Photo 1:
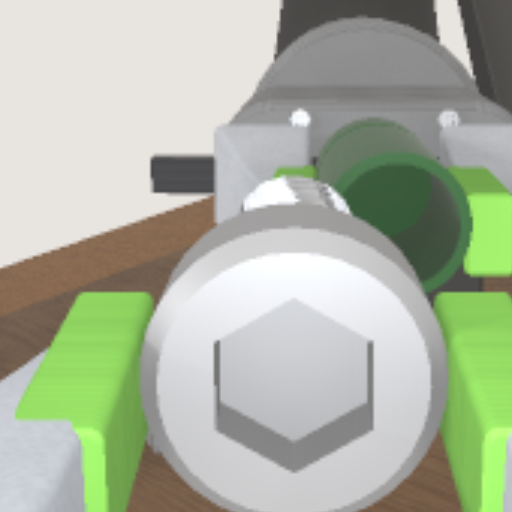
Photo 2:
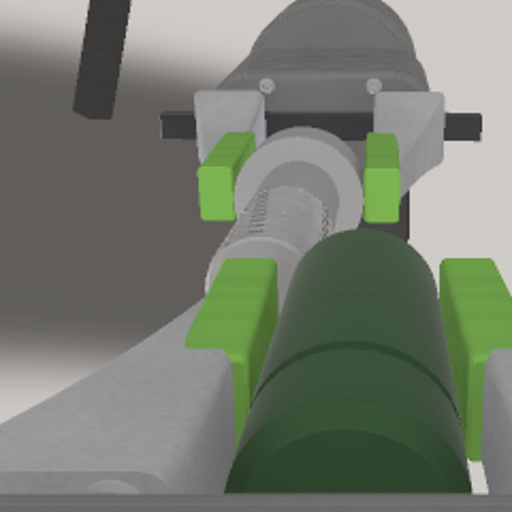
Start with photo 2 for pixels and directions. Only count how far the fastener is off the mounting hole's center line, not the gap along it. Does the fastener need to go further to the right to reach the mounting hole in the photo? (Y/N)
Y
